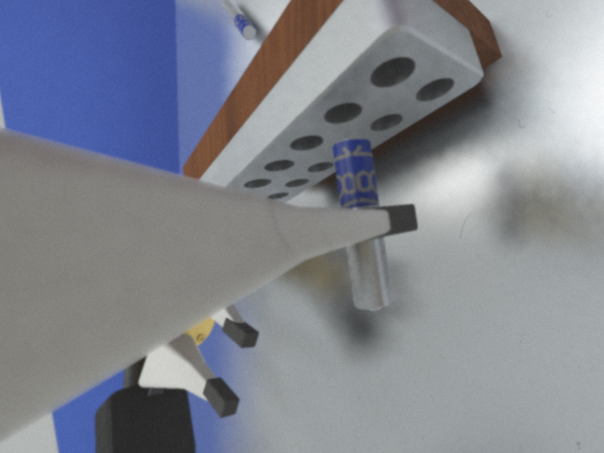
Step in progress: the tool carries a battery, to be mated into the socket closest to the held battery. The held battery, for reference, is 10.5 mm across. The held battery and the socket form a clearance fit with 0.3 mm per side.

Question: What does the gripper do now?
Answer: Tilt the battery's back end 7° right and 6° toward the camera, pivoting on its tip. Then guide it straight in.
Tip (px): (351, 143)
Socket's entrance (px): (343, 113)
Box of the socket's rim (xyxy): [323, 102, 362, 123]
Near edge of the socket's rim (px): (340, 104)
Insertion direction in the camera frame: [-0.26, -0.96, 0.13]
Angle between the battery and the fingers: 90°
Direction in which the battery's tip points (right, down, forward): [-0.14, -0.99, 0.03]
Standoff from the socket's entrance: 9.1 mm
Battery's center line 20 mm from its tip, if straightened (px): (370, 213)
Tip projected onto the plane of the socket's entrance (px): (343, 113)
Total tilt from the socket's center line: 9°
